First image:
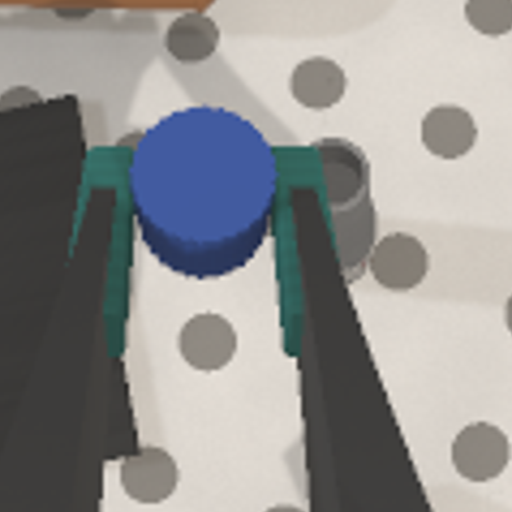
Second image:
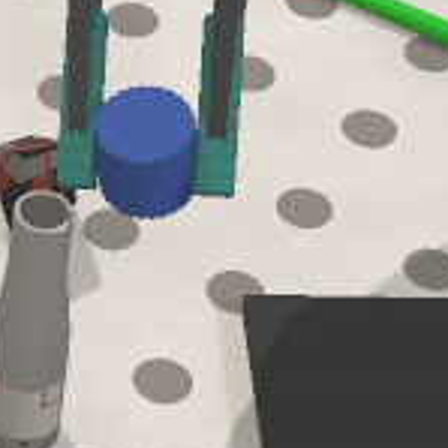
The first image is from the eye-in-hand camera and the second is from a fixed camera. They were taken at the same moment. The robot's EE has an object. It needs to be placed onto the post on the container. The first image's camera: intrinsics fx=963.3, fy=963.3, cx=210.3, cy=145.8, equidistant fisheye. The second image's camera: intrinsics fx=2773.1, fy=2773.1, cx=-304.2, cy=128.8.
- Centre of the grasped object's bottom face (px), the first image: (203,216)
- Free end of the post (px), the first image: (332,174)
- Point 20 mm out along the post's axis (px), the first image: (331,128)
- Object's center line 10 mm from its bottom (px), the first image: (203,187)
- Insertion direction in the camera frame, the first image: [0.13, 0.28, 0.95]
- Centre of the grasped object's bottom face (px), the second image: (148,180)
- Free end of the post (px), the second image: (43,211)
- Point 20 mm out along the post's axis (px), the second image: (53,125)
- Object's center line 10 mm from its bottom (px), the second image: (146,142)
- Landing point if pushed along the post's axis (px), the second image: (145,200)
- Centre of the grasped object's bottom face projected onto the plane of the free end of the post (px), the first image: (208,224)
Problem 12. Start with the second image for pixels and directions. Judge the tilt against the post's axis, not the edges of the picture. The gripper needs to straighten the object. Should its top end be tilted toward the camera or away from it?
away
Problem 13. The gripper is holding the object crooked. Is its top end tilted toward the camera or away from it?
toward
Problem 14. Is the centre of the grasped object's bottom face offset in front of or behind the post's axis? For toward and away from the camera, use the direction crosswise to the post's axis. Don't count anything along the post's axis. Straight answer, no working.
Behind
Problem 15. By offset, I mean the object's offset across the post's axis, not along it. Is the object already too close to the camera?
No
